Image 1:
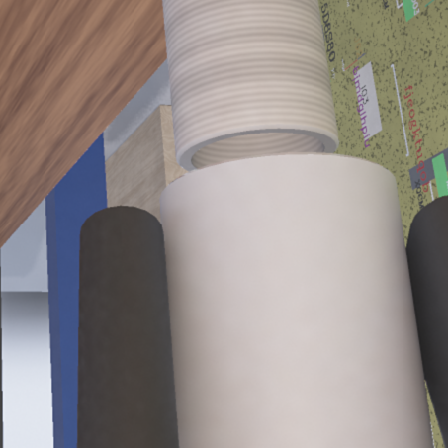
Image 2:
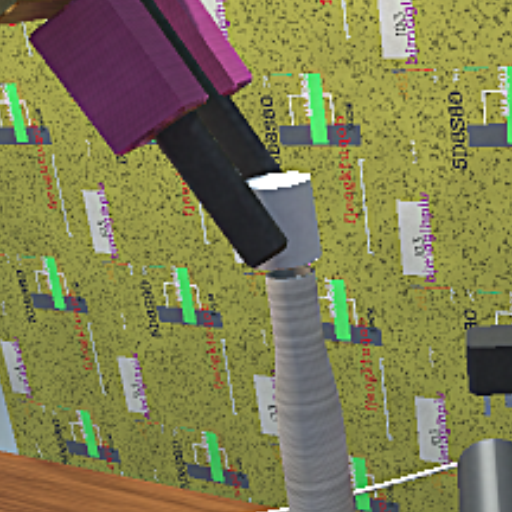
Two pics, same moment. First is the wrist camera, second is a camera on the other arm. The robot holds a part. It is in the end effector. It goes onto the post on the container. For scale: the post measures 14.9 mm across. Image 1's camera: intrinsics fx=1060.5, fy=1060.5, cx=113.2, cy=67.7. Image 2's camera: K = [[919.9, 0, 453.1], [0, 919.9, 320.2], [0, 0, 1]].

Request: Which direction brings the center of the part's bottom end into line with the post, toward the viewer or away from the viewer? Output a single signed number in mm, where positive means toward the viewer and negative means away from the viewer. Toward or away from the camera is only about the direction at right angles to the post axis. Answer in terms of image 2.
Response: 1.3
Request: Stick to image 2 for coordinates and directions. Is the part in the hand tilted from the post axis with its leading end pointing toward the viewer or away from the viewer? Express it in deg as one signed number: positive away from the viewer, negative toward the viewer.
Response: 1
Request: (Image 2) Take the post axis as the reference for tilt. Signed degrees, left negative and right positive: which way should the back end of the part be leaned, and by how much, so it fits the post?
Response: +2°
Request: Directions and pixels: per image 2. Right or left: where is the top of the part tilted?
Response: left
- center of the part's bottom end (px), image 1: (276, 190)
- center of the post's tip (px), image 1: (257, 155)
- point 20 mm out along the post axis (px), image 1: (284, 382)
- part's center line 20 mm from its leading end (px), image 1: (298, 426)
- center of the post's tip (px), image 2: (290, 272)
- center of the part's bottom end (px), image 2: (287, 259)
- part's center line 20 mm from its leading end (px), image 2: (276, 193)
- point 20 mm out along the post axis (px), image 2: (281, 206)
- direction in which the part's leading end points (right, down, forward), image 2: [0.09, 0.93, 0.36]
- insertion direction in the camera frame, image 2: [0.07, 0.94, 0.34]
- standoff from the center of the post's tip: 3.6 mm
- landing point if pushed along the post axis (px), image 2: (288, 271)
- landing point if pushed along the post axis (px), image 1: (271, 152)
